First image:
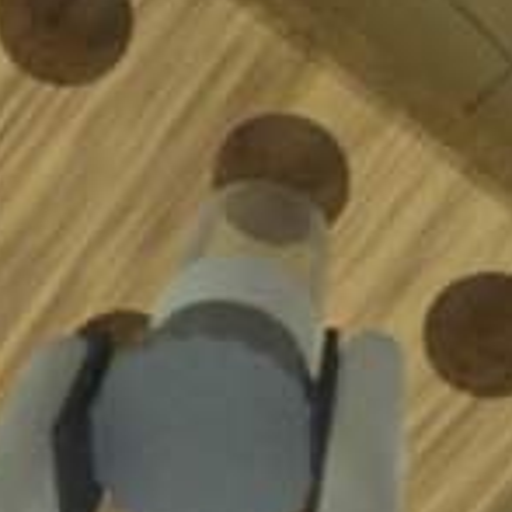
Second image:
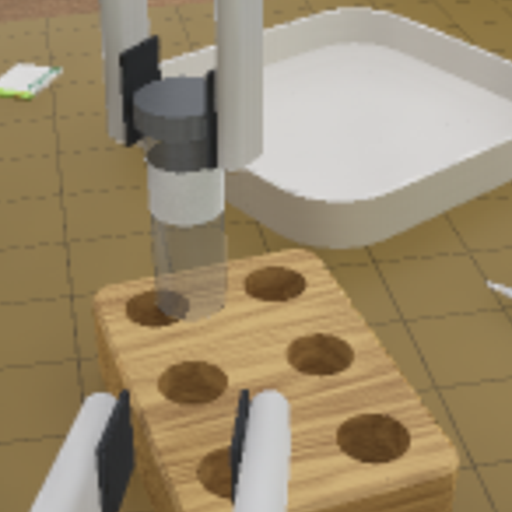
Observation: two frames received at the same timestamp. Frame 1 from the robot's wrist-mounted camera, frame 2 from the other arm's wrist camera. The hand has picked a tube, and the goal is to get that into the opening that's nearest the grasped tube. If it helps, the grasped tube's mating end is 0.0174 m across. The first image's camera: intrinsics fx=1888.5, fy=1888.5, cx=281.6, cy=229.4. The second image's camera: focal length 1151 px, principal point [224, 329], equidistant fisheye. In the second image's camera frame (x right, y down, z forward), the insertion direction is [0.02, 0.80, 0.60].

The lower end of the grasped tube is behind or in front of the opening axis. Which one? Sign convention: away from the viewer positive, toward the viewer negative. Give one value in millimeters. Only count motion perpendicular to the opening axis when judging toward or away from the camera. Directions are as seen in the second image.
0.5
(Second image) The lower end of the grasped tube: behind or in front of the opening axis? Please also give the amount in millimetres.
Behind, 0.5 mm
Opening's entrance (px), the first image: [280, 179]
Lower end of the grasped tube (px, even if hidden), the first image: [261, 247]
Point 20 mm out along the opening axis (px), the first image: [267, 227]
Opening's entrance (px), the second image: [192, 382]
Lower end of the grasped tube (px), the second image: [191, 301]
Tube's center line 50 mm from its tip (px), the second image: [183, 117]
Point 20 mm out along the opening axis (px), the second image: [189, 320]
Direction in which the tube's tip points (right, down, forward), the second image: [0.02, 0.80, 0.60]
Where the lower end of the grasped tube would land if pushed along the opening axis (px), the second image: [195, 381]
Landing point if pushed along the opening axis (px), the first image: [279, 185]
